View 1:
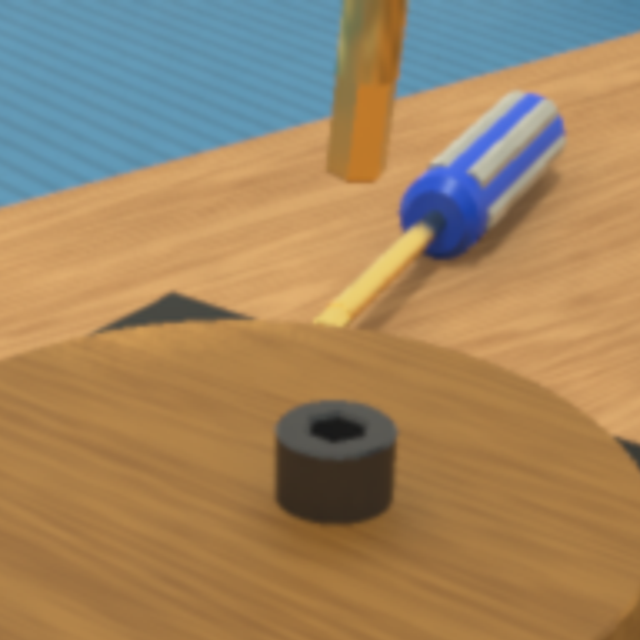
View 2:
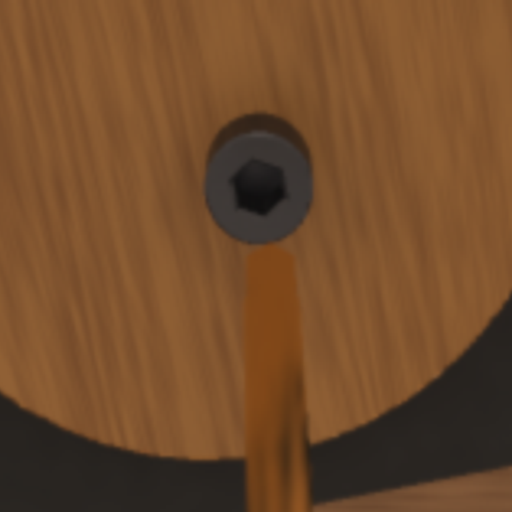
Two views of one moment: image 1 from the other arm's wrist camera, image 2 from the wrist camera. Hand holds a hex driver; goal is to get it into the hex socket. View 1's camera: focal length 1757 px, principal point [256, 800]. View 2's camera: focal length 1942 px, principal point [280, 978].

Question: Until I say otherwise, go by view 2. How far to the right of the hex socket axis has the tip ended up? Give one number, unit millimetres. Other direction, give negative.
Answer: 1.5

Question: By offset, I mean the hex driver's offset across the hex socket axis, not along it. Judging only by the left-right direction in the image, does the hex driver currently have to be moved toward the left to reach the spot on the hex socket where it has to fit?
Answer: Yes

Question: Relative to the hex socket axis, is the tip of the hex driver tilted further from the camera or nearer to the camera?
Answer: nearer

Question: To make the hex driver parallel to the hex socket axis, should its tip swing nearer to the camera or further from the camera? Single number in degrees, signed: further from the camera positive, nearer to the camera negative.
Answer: 5
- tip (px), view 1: [355, 172]
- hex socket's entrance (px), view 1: [336, 426]
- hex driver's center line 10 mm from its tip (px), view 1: [367, 72]
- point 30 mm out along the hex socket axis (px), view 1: [347, 154]
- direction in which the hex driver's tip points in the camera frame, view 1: [-0.08, 0.74, 0.67]
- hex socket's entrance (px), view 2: [258, 190]
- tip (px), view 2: [270, 268]
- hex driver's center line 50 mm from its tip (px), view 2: [279, 500]
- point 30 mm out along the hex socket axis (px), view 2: [257, 276]
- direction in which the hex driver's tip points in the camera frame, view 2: [-0.02, -0.70, 0.71]
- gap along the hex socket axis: 27.8 mm
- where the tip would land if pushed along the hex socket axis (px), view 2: [270, 189]
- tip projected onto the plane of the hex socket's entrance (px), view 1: [344, 421]

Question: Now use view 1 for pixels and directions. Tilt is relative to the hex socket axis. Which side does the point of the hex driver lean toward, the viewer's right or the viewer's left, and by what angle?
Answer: The viewer's left, 4°

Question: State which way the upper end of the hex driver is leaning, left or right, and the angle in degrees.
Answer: Right, 4 degrees

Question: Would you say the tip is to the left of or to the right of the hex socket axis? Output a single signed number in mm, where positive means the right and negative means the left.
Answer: 0.9
